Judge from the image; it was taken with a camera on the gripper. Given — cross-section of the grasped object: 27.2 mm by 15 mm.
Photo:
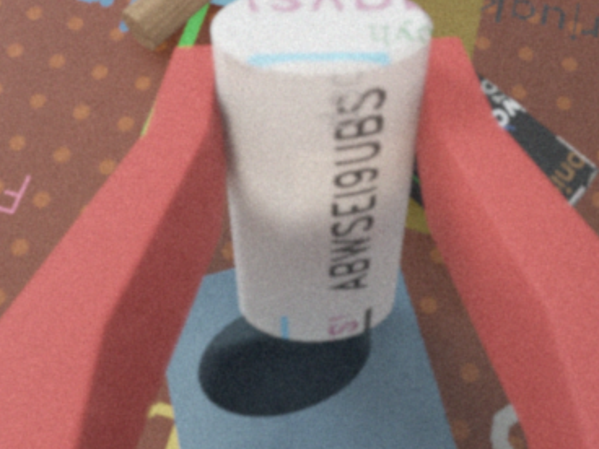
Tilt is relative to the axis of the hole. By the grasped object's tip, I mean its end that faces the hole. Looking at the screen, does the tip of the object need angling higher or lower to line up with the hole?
Higher

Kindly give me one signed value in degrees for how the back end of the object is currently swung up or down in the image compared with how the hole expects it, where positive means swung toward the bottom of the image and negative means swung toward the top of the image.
-12°

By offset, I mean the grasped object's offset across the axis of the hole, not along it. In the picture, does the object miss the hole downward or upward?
It misses upward in the picture.

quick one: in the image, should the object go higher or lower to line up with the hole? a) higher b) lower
b

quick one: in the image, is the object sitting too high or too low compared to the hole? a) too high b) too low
a

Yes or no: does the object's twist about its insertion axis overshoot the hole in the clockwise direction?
Yes

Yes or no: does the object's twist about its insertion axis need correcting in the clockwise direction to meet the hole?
No

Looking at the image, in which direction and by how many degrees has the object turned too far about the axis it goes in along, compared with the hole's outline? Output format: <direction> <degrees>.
clockwise 13

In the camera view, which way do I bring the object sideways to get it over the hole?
To the left

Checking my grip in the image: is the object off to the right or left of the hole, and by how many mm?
Right, 5.3 mm
